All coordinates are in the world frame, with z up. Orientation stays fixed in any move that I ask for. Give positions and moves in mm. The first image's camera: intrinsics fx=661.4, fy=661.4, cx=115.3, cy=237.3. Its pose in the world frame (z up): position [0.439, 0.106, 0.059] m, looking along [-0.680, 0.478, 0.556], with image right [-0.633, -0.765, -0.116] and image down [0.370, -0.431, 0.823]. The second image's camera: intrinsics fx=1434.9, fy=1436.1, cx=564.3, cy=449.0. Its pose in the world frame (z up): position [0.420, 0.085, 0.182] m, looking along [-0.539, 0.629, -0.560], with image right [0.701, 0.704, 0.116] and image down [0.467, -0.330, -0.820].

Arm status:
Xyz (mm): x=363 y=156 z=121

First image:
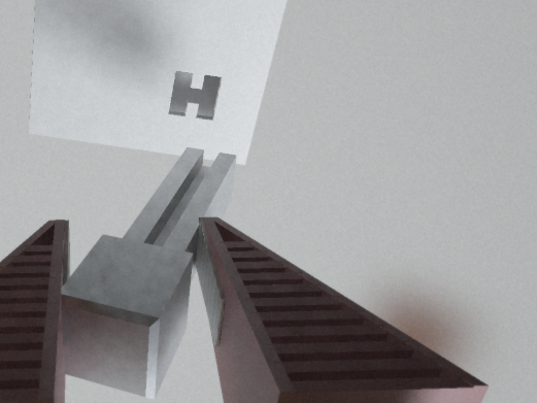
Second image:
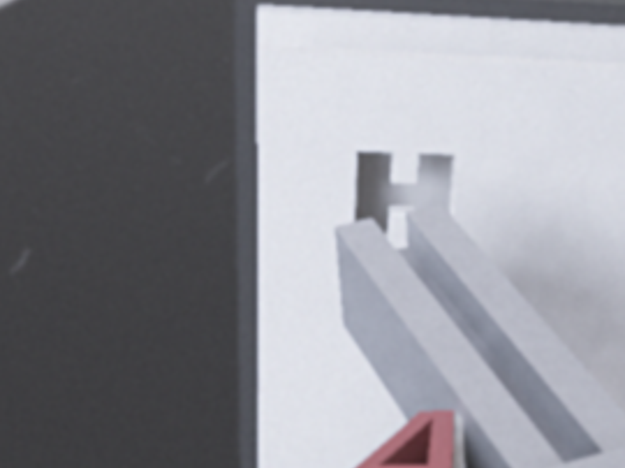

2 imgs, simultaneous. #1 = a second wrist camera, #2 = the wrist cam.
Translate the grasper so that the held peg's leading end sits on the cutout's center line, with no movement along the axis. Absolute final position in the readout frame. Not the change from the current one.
x=365 y=159 z=115
